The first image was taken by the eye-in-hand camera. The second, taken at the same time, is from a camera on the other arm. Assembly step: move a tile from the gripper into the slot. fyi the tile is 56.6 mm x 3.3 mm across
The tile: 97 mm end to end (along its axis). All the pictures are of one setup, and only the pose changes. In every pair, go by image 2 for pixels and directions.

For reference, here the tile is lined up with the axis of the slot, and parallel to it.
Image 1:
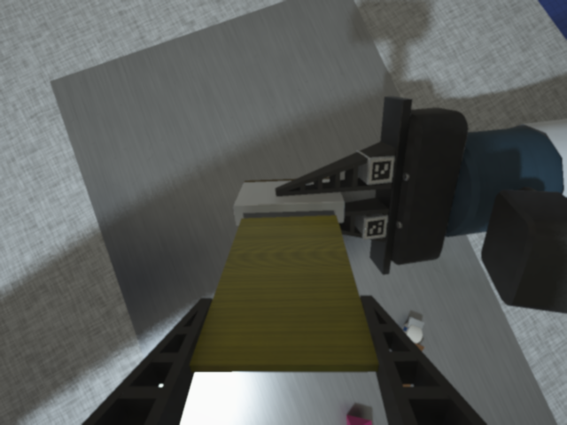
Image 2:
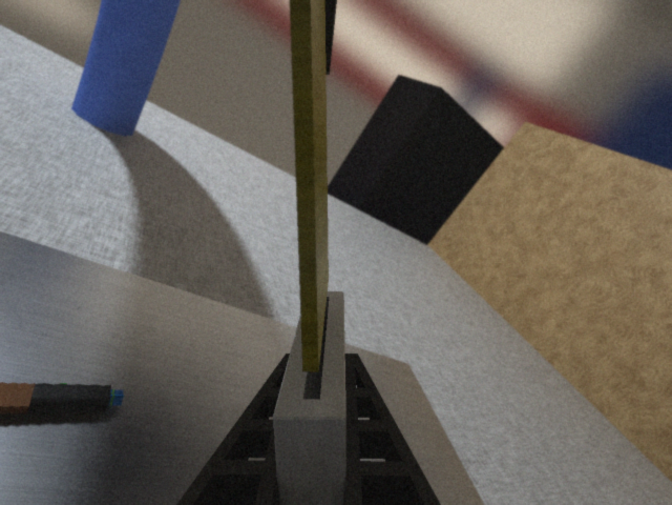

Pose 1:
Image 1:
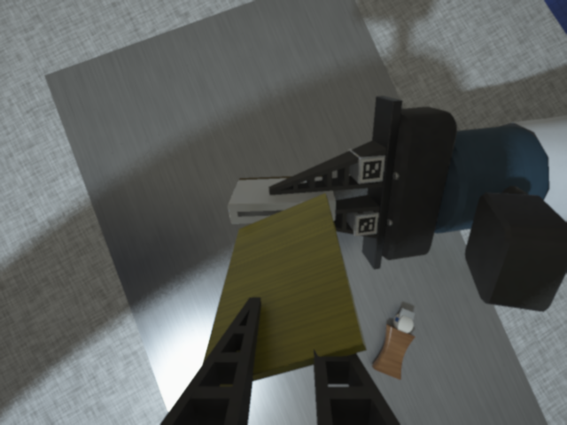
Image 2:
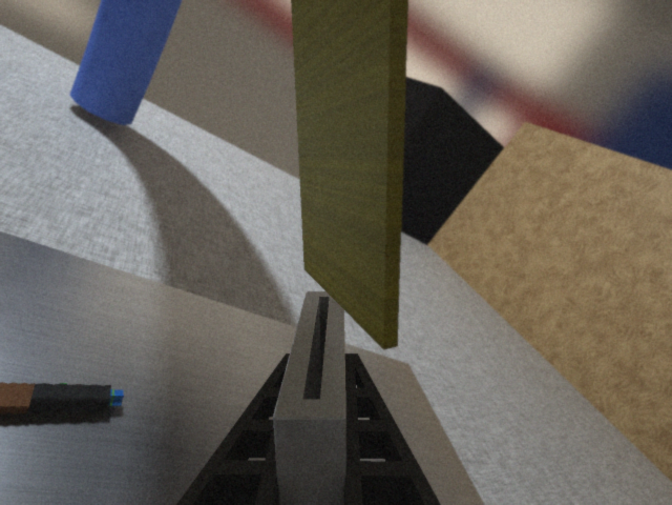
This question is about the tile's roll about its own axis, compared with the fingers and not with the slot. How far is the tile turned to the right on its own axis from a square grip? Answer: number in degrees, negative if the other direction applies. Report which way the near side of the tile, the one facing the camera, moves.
+23
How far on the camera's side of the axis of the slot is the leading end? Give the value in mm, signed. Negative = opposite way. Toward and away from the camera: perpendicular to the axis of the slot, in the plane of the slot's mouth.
+1.0
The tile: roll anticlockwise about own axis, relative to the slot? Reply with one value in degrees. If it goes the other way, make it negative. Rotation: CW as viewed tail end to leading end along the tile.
+23
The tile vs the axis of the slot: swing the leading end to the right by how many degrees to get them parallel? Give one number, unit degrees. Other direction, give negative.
-1
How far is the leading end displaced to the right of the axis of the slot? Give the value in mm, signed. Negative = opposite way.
+5.6

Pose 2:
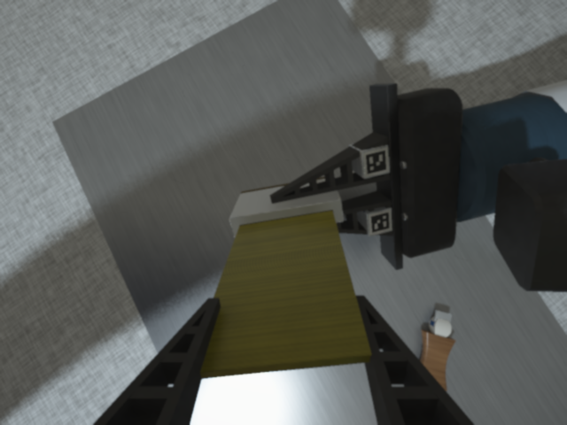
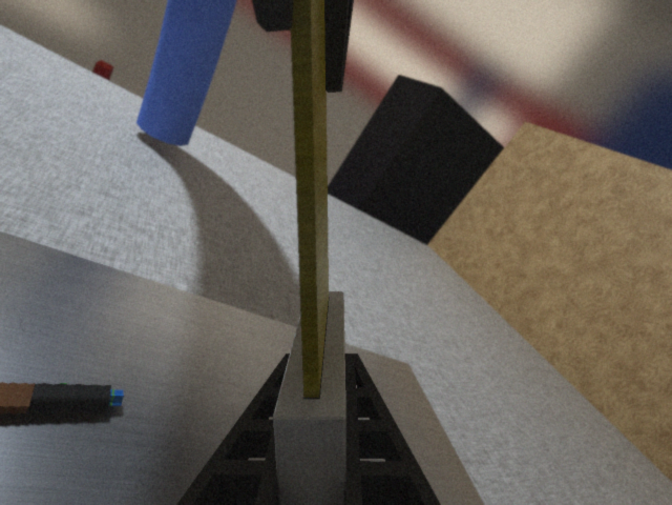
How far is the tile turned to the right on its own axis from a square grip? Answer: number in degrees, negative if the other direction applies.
+8
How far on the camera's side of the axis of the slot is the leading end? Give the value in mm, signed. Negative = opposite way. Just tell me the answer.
-0.1
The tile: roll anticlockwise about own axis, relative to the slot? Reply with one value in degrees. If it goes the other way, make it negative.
0
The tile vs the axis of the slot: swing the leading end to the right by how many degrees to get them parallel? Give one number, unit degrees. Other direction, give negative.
0
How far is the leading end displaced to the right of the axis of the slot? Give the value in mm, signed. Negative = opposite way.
0.0

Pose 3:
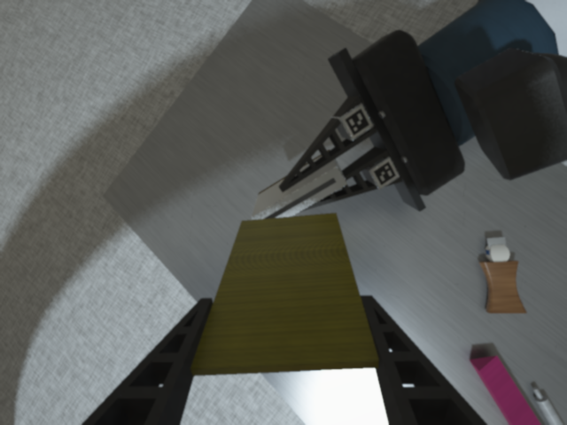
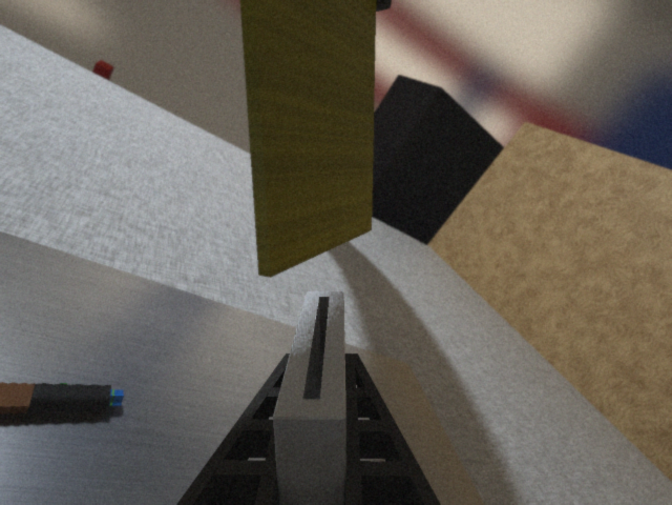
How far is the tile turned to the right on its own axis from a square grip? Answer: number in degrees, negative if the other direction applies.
+3
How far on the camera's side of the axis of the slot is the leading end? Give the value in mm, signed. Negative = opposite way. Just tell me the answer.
-4.8
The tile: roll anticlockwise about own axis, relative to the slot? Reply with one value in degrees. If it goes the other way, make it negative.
-27
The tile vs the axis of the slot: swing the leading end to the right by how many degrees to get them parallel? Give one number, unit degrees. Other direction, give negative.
0
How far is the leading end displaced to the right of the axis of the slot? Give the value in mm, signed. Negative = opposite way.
+2.9
